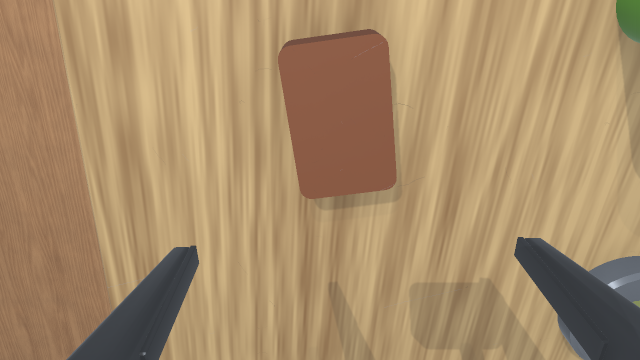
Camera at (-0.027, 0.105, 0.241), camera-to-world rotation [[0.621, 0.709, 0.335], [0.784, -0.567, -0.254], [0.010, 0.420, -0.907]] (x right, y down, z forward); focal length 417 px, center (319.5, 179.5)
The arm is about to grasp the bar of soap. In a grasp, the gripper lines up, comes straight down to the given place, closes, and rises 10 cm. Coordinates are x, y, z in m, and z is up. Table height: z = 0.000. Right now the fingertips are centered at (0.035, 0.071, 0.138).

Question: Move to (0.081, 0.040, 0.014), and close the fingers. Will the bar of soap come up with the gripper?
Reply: No

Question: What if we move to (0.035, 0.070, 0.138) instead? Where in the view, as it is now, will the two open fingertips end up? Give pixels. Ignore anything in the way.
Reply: (196, 255) and (513, 246)

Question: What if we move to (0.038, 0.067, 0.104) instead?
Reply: (219, 209) and (469, 202)

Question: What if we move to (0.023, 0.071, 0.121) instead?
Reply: (184, 197) and (474, 190)

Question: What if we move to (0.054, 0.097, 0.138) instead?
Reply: (307, 248) and (625, 239)

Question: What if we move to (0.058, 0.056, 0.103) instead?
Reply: (235, 258) and (469, 252)

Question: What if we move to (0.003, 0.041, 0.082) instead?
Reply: (125, 159) and (352, 153)
